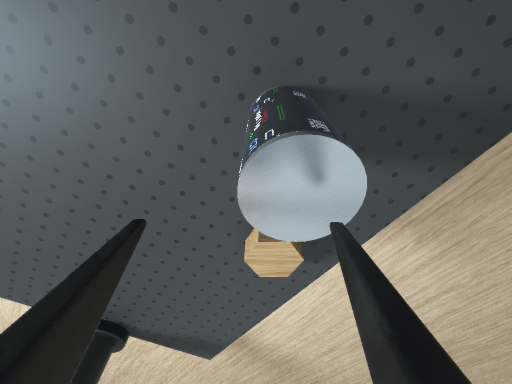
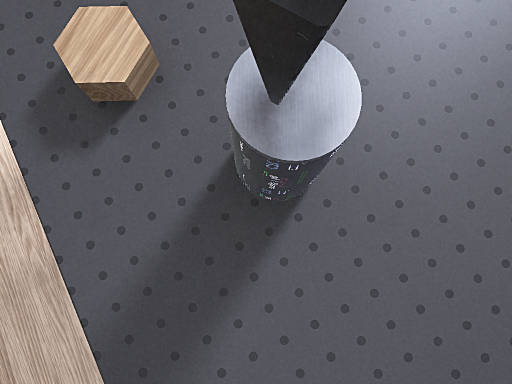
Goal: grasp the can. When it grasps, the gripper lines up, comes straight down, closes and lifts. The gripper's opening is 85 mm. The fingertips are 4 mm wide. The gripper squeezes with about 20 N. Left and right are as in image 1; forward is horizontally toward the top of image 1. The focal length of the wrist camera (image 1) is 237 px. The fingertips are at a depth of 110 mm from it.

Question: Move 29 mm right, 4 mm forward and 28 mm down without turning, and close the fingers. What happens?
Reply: It's held firmly, and lifts cleanly.

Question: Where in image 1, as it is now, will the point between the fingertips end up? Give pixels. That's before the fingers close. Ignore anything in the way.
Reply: (294, 185)

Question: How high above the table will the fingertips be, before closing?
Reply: 113 mm

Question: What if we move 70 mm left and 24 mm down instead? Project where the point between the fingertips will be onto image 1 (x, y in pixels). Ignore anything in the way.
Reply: (114, 192)

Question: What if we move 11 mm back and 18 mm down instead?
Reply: (241, 217)

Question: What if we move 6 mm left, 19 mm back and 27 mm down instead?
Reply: (233, 218)

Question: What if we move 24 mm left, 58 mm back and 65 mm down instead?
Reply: (218, 223)

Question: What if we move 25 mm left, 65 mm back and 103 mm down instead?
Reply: (223, 203)

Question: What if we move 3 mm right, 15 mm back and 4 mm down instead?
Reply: (245, 240)

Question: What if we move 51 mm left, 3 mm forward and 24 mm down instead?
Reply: (147, 187)

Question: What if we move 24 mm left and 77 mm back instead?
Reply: (206, 313)
